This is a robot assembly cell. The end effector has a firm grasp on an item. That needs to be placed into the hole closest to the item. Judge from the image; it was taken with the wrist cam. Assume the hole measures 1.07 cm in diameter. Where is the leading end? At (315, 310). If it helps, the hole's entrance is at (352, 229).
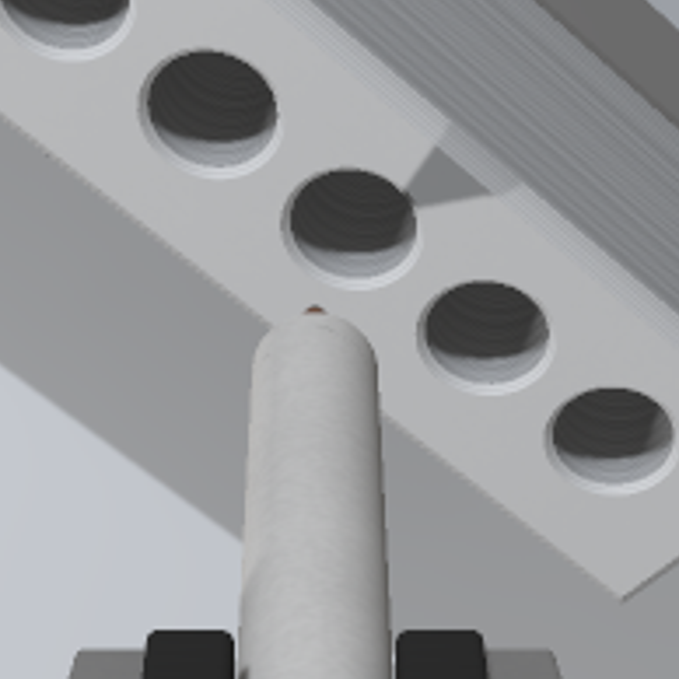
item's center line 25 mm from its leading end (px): (315, 437)
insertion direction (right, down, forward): [0.12, -0.71, 0.69]
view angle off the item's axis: 21.2°
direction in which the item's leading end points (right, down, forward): [0.00, -0.52, 0.85]
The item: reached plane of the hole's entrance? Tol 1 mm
no
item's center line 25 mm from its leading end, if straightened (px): (273, 508)
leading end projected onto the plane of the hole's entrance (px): (332, 228)
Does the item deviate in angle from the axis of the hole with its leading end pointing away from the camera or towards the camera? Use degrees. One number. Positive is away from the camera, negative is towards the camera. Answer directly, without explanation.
+15.2
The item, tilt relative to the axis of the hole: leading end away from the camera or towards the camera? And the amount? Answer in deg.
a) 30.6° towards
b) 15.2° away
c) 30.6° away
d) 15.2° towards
b
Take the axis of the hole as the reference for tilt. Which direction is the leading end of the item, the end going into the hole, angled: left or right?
left
